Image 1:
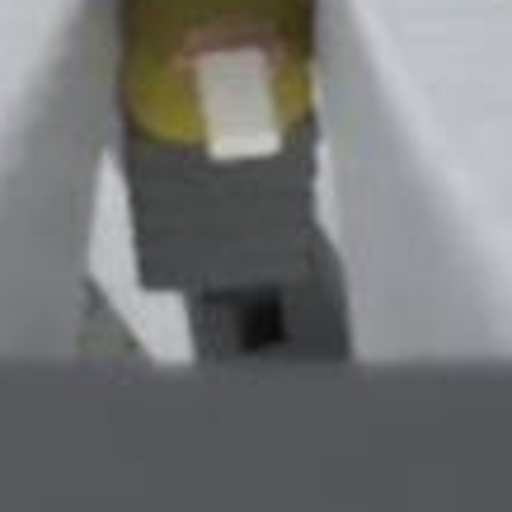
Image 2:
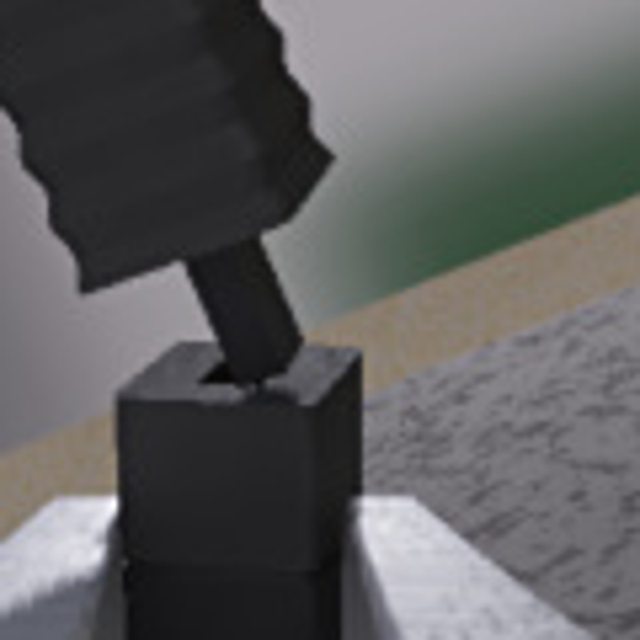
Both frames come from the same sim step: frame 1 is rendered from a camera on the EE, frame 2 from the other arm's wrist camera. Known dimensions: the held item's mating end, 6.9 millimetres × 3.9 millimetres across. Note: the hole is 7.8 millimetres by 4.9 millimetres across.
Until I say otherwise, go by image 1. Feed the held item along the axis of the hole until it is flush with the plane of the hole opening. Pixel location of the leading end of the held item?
(221, 285)
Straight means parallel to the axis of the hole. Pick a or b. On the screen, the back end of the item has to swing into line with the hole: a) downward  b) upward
a
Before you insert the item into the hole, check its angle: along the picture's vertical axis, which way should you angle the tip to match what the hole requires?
Up
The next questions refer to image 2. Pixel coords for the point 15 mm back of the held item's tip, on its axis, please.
(193, 182)
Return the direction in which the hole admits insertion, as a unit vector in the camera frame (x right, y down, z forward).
[0.03, 0.97, 0.25]
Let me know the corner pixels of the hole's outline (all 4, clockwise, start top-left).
(197, 382), (225, 357), (285, 360), (260, 385)
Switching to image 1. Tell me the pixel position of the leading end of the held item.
(215, 279)
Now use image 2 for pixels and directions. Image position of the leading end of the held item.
(272, 365)
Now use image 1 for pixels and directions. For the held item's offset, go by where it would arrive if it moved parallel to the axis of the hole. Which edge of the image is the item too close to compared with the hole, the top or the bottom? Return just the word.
top
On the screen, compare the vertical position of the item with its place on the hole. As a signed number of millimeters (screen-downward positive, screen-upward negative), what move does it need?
+4 mm
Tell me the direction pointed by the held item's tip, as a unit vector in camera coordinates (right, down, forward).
[0.01, 0.75, 0.66]
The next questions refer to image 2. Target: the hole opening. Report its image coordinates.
(242, 371)
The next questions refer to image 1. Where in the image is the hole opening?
(259, 314)
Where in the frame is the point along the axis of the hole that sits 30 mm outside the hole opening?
(155, 189)
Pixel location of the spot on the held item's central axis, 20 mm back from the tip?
(215, 161)
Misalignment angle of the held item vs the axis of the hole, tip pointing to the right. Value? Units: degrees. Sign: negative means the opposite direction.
-19
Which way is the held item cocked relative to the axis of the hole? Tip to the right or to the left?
left
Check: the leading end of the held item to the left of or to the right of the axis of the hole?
left
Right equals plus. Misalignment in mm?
-4 mm
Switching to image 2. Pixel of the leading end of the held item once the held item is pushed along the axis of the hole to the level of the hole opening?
(272, 387)
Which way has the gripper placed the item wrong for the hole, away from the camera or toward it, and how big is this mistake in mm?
Toward the camera, 5 mm.
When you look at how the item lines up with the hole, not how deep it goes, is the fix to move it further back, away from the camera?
Yes
